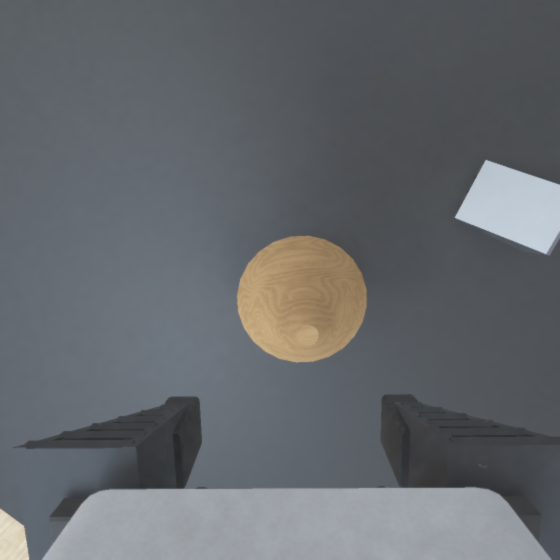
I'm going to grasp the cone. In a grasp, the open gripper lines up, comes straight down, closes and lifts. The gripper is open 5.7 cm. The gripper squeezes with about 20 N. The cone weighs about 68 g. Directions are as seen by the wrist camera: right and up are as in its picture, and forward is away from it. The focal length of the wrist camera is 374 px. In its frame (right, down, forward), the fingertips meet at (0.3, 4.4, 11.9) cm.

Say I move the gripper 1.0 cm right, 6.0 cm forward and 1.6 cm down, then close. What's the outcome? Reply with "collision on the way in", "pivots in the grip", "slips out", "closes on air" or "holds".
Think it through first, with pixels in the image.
Open fingertips: (248, 407) and (367, 406)
Their height above the table: 5.0 cm
Way in: clear.
Between the pads: nothing. They close 2.1 cm to the side of it.
Answer: closes on air
